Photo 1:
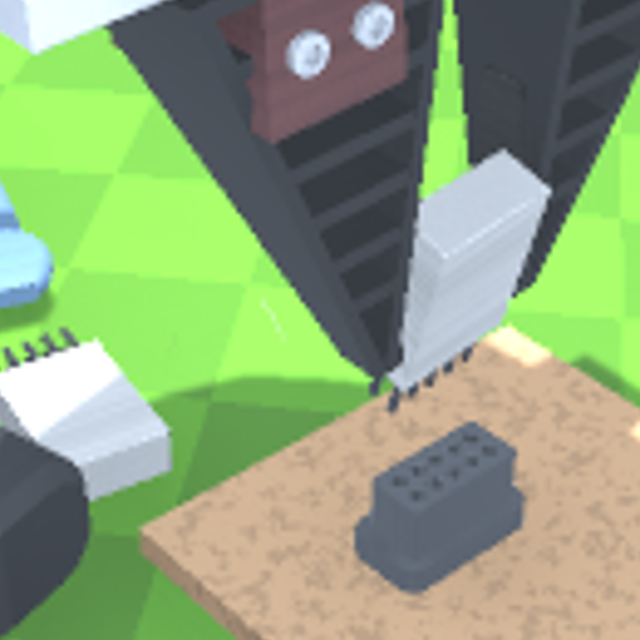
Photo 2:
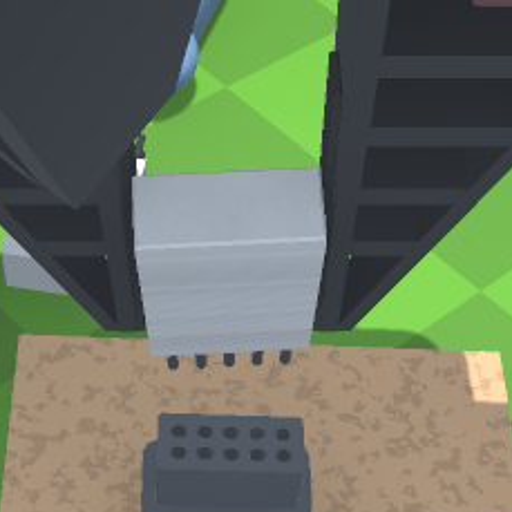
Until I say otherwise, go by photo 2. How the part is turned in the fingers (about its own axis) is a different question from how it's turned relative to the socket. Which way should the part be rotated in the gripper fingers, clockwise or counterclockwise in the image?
Clockwise

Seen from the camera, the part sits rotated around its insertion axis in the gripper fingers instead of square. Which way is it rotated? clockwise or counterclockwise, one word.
counterclockwise

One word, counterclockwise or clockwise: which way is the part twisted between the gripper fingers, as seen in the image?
counterclockwise

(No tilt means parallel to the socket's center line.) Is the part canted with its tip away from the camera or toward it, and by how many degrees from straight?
Tip away from the camera, 17°

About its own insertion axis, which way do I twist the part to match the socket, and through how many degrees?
Clockwise, through 3 degrees.

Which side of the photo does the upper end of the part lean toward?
The left.

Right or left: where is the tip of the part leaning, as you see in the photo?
right

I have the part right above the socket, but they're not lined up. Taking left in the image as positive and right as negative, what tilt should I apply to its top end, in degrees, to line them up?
-2°

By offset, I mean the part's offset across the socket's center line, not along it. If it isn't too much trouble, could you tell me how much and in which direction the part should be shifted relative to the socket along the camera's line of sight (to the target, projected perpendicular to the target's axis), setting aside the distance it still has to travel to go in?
4.5 mm toward the camera

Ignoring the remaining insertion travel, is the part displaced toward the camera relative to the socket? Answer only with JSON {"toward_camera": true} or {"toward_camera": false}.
{"toward_camera": false}

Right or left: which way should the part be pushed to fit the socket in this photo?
It should be pushed to the right.

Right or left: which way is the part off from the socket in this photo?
It's off to the left.

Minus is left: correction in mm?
1.7 mm
